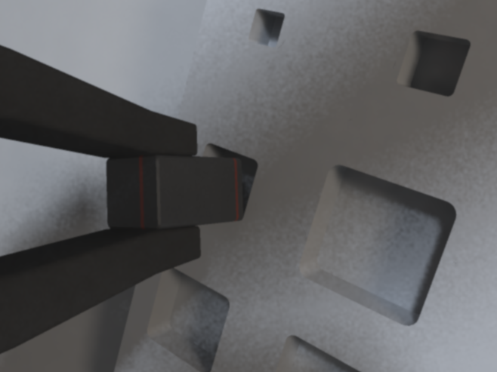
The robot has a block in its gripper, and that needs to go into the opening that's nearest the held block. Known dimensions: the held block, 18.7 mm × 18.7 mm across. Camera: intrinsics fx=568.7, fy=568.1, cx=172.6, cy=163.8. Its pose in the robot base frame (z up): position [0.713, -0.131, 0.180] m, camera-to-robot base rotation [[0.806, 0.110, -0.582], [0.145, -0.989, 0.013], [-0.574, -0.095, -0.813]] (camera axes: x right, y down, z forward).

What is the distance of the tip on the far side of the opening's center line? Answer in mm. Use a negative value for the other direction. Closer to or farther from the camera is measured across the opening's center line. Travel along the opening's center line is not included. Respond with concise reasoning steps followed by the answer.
Tip at x=217, y=190, opening at x=223, y=181
Gap along the axis ≈ 2.7 mm
Pushed straight in, it lands at x=222, y=189
Its miss has a component of 2.5 px farther from the camera
Scale that way ≈ 2.72 px/mm
Offset = 2.5 / 2.72 = 0.9 mm
Final answer: 0.9
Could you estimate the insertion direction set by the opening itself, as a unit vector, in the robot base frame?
[0.03, 0.12, -0.99]
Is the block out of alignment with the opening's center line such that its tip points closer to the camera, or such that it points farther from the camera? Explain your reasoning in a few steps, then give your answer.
If it were straight, the block would be seen about 33° from end-on
It's seen about 35° from end-on
Its back end leans 35 - 33 = 2° farther from the camera, so its tip points closer to the camera
Final answer: Closer
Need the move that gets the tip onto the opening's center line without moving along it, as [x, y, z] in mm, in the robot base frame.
[0.4, 2.5, 0.3]
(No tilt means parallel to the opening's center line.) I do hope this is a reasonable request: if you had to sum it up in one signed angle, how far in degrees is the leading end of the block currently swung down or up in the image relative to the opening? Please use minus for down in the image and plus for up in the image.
-3°
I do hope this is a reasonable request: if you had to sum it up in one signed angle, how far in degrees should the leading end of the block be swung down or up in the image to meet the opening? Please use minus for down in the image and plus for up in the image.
+3°
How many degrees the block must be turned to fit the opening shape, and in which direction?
22° clockwise
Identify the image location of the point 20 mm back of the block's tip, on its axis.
x=176, y=191
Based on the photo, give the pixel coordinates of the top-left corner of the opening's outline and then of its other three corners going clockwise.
x=206, y=141, x=259, y=161, x=241, y=223, x=191, y=200
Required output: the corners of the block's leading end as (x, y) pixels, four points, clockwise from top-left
x=193, y=163, x=240, y=159, x=242, y=219, x=195, y=218
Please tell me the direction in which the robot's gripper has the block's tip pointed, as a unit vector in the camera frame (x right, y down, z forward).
[0.63, 0.02, 0.77]
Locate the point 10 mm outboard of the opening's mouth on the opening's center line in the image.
x=205, y=183
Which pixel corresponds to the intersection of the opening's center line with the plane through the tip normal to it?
x=219, y=181
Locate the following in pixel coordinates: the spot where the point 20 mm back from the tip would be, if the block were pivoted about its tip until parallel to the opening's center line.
x=178, y=194
